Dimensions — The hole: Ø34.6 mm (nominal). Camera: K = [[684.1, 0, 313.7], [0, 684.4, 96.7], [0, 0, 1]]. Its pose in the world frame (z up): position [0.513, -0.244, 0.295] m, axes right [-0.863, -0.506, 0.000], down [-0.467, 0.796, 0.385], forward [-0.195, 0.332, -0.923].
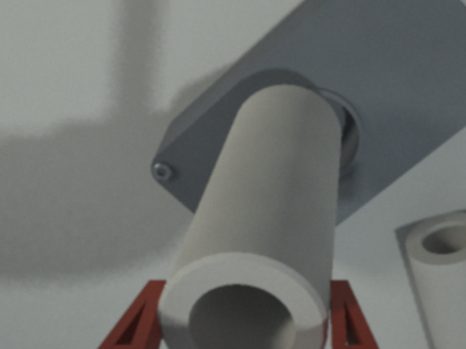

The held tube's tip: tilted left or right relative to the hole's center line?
Right
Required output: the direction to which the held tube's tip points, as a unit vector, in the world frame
[-0.06, -0.03, -1.00]
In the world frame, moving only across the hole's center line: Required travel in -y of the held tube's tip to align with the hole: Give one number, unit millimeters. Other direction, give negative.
-6.7
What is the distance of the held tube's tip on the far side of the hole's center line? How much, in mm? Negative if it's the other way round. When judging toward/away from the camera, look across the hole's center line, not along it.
-11.6
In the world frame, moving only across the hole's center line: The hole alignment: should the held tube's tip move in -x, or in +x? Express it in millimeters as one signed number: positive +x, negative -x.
-12.1
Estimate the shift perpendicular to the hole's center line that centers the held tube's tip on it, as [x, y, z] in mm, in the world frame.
[-12.1, 6.7, 0.0]
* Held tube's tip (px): [287, 135]
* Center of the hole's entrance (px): [310, 139]
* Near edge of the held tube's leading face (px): [289, 85]
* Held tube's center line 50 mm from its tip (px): [266, 221]
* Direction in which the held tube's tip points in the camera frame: [0.06, -0.38, 0.92]
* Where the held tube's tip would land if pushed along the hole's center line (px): [289, 108]
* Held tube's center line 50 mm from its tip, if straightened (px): [279, 222]
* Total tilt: 4°
